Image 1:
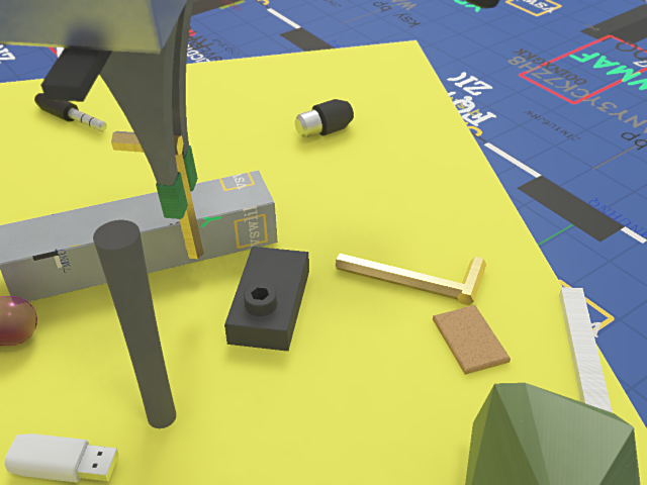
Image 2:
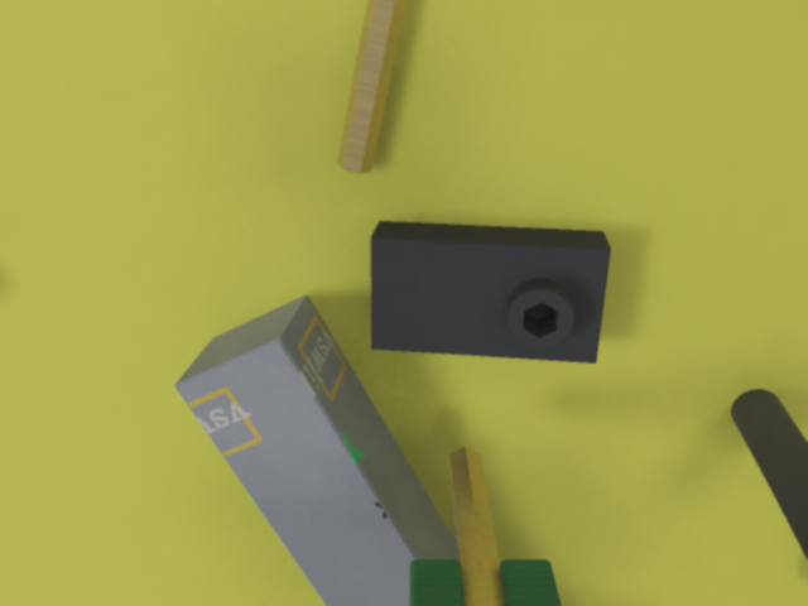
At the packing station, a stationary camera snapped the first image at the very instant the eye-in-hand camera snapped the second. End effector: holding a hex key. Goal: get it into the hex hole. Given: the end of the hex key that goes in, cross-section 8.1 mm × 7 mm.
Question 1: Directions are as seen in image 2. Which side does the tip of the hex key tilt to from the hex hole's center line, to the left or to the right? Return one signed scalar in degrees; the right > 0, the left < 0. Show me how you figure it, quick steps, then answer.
Tip at (464, 460)
30 mm back along its center line: (476, 552)
If it were straight, that would be at (458, 551)
The difference has a component of 18.8 px to the right
At about 5.26 px/mm, that's 18.8 / 5.26 = 3.6 mm
Its rear end leans asin(3.6 / 30) = 7° that way, so its tip points to the left
Answer: -7

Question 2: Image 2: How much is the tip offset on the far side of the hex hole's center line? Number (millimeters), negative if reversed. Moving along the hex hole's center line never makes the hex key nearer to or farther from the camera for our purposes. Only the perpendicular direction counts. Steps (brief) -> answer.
Image 2: tip at (464, 460), hex hole at (540, 320)
Image 1: tip at (195, 253), hex hole at (260, 293)
Let g be the gap along the axis, d the offset away from image 2's camera, and s the offset to the right in image 2
s ≈ -16.9 mm
In image 2 it looks 29.7 mm out along the axis: 0.41 g + 0.9 d + 0.11 s = 29.7
In image 1 it looks 21.2 mm out along the axis: 0.71 g + 0.16 d - 0.68 s = 21.2
Solving: g = 6.4 mm, d = 32.1 mm
Answer: 32.1

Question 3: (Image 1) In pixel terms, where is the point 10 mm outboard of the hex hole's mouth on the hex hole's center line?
(258, 277)

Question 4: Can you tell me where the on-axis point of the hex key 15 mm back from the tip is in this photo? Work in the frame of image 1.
(190, 231)

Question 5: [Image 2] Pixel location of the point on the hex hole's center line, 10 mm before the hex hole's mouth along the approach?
(543, 340)

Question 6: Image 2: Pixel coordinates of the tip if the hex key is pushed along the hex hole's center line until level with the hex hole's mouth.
(466, 443)

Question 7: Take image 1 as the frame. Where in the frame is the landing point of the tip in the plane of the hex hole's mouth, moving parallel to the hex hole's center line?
(197, 264)
